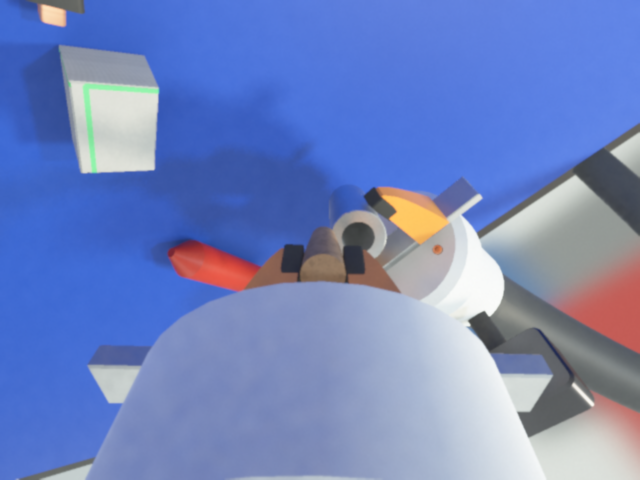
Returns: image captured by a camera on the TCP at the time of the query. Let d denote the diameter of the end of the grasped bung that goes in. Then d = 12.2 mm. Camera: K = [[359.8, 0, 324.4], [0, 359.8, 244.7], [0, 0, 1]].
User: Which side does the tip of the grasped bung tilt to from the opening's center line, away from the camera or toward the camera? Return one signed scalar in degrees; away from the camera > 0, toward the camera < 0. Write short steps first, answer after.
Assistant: If it were straight, the grasped bung would be seen about 17° from end-on
It's seen about 17° from end-on
Its back end leans 17 - 17 = 0°
So: 0
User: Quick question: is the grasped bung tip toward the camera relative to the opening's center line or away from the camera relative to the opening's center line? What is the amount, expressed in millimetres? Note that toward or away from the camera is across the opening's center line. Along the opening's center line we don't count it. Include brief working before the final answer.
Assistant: Tip at (323, 238), opening at (358, 237)
Gap along the axis ≈ 1.5 mm
Pushed straight in, it lands at (323, 236)
Its miss has a component of 5.6 px toward the camera
Scale that way ≈ 2.48 px/mm
Offset = 5.6 / 2.48 = 2.3 mm
So: Toward, 2.3 mm
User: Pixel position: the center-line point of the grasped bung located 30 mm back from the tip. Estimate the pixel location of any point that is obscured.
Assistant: (323, 266)
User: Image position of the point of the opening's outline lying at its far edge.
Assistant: (360, 253)
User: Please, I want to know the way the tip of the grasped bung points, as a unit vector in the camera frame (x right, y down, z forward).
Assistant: [0.00, -0.30, 0.95]
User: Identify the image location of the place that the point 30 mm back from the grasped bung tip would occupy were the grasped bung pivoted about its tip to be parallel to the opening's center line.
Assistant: (322, 266)
